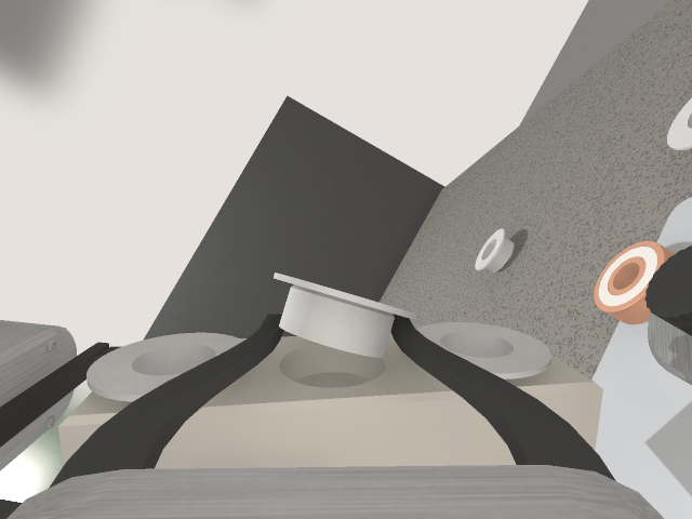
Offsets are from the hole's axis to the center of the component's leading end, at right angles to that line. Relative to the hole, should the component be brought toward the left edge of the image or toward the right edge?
It should be brought toward the right edge.
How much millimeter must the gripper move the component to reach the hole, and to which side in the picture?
0.6 mm to the right
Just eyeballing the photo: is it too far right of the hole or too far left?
It's too far left.
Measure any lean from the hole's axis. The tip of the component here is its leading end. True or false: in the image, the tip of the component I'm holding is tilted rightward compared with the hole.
False
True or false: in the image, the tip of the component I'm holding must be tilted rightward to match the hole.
True
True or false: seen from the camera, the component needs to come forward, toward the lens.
False
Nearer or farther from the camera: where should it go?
farther
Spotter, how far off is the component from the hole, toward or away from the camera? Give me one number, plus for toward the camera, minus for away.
+2.1 mm
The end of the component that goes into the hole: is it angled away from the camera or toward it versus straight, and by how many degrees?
Toward the camera, 14°
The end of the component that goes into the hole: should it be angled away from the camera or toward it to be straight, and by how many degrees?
Away from the camera, 14°
